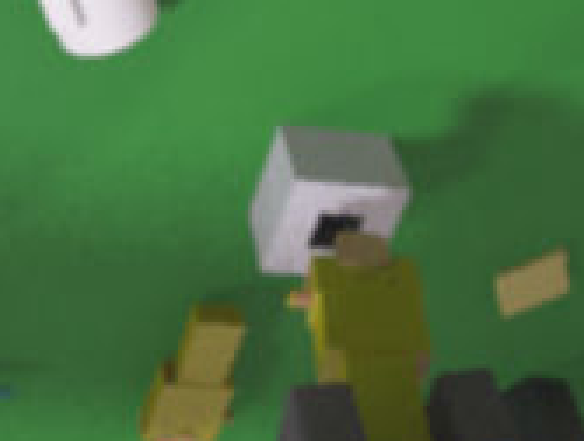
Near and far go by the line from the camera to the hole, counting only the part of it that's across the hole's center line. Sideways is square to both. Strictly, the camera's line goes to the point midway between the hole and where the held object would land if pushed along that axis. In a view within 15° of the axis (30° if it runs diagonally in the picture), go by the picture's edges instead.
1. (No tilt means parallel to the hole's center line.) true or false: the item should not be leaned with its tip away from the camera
true

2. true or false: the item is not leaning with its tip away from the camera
false

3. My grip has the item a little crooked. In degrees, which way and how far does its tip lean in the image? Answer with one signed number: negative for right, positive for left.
-5°

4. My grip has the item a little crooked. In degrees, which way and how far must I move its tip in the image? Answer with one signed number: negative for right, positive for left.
5°

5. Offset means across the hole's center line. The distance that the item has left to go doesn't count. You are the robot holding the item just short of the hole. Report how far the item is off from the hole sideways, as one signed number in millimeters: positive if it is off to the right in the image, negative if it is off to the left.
+2.7 mm

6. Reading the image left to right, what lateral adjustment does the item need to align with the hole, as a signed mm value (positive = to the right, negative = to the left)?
-2.7 mm

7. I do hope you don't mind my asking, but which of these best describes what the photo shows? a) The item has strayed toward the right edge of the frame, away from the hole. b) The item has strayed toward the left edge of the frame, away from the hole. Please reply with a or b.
a

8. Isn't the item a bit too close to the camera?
Yes
